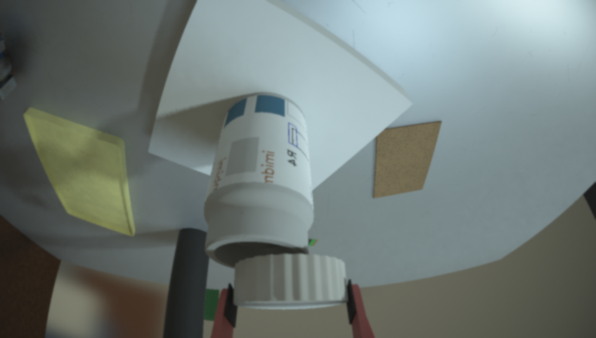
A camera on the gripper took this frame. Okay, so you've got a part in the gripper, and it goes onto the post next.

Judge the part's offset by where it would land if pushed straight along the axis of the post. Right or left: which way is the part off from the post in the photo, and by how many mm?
Right, 17 mm
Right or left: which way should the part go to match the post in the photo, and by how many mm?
Left, 17 mm
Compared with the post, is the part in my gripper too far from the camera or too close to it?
It's too far from the camera.
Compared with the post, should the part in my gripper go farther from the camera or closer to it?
It should go closer to the camera.
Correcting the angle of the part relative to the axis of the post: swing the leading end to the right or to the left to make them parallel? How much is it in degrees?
0 deg
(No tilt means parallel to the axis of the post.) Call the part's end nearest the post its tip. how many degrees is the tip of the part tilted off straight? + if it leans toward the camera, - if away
+4°
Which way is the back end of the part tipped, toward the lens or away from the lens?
Away from the lens
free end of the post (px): (256, 258)
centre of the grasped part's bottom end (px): (289, 268)
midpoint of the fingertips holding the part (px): (290, 291)
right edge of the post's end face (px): (306, 258)
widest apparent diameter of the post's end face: 100 px
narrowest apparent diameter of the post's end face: 34 px
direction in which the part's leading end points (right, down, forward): [-0.03, -0.81, 0.58]
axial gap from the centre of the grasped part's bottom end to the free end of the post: 2 mm
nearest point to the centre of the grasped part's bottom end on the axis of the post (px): (256, 262)
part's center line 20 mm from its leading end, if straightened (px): (290, 305)
